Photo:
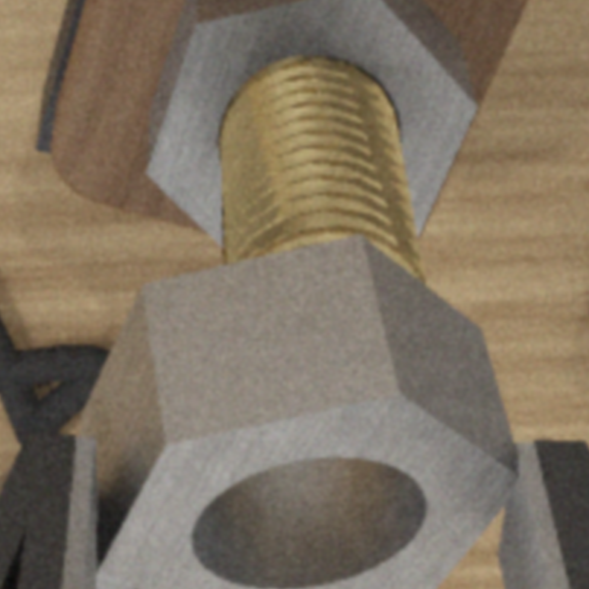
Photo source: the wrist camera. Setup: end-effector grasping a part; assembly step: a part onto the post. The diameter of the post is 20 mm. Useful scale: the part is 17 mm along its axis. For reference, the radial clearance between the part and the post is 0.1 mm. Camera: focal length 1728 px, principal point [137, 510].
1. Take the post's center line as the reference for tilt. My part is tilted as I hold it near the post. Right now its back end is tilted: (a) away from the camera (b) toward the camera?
a
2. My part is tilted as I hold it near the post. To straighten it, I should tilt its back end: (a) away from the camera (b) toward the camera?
b
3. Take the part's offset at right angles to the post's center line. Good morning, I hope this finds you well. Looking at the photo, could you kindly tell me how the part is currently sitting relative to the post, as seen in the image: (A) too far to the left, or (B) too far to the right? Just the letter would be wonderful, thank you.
A
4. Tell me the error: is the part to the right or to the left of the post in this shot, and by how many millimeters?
To the left, 4.8 millimeters
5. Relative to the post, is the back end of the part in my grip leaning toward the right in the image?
Yes
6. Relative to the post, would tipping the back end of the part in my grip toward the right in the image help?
No
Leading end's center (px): [277, 371]
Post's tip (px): [327, 326]
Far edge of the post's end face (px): [332, 404]
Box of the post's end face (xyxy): [230, 242, 424, 404]
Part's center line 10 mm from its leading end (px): [295, 460]
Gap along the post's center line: 7.3 mm
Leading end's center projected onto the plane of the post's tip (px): [275, 327]
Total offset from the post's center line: 4.8 mm
